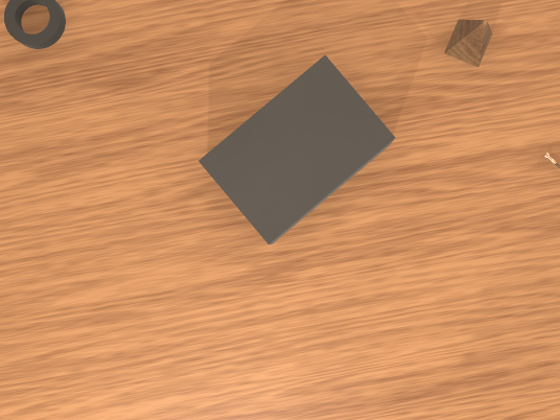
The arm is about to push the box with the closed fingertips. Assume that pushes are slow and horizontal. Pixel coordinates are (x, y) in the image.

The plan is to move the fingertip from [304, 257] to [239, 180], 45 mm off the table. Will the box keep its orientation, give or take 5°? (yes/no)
no
